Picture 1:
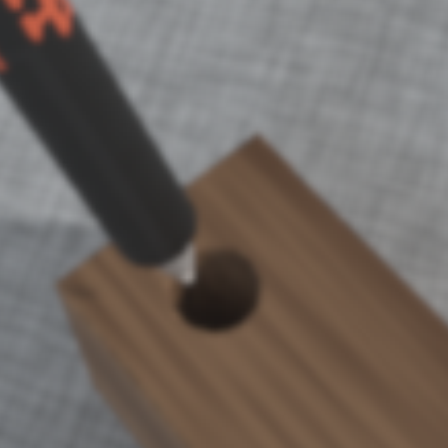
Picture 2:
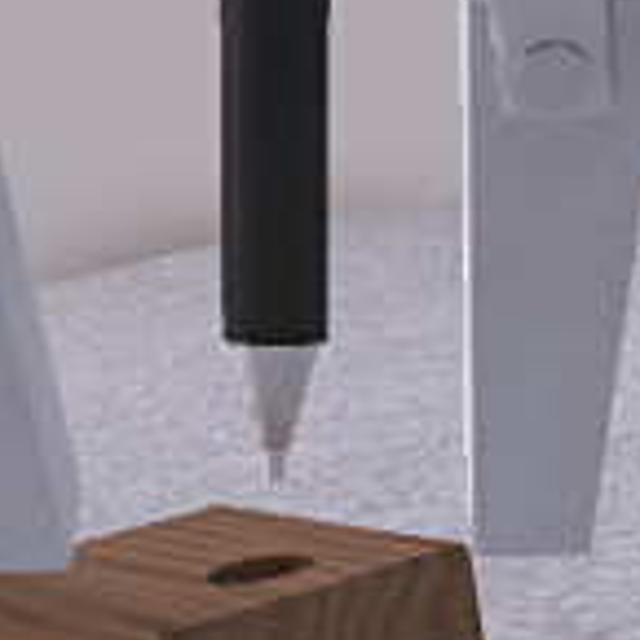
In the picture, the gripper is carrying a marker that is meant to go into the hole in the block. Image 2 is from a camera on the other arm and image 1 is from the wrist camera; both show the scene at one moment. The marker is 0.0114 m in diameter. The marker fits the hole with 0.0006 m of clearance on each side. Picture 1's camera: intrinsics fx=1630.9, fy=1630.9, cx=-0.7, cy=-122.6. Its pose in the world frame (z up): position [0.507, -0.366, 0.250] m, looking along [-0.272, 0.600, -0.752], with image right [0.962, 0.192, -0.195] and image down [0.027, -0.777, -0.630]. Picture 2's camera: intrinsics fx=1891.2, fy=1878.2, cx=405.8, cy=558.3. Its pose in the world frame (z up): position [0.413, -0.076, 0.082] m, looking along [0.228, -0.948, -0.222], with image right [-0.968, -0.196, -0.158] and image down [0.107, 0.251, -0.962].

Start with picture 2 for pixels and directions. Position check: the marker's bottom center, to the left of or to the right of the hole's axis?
Right
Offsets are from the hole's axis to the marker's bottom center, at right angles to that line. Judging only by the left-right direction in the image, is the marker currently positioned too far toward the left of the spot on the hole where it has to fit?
No
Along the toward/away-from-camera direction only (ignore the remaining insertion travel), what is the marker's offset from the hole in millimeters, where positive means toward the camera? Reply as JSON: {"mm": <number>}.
{"mm": -2}
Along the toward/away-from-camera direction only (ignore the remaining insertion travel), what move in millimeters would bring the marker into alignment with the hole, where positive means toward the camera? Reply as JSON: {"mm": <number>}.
{"mm": 2}
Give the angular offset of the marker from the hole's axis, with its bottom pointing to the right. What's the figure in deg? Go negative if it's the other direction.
-10
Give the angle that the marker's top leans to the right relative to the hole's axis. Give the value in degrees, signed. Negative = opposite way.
10
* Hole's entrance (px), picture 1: (214, 288)
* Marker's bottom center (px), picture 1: (188, 278)
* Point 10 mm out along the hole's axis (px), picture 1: (207, 255)
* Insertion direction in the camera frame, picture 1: [0.20, 0.63, 0.75]
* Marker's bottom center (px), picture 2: (275, 482)
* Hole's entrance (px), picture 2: (262, 567)
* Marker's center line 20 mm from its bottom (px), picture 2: (275, 299)
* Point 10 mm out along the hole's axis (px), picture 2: (246, 478)
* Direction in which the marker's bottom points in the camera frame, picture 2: [-0.01, 0.97, 0.22]
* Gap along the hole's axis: 9 mm
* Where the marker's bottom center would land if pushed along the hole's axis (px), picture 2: (289, 558)
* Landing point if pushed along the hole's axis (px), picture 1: (195, 306)
